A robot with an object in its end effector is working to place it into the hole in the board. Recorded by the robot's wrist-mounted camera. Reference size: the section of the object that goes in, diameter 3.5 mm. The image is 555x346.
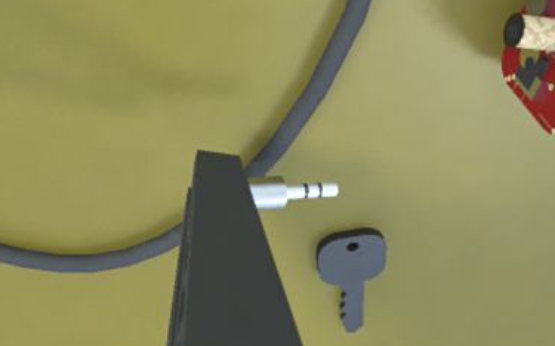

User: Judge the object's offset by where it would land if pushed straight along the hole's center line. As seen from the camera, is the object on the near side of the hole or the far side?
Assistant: far
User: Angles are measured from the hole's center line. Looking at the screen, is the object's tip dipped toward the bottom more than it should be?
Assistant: No
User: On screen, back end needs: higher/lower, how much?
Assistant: Higher, 6°
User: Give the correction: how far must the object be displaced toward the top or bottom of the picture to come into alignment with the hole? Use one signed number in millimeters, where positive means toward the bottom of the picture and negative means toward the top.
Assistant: -38.7 mm
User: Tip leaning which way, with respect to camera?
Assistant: Away from the camera.
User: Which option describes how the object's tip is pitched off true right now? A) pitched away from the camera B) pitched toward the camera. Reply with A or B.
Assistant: A
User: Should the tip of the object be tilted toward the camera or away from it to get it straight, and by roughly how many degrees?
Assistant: Toward the camera, 4°
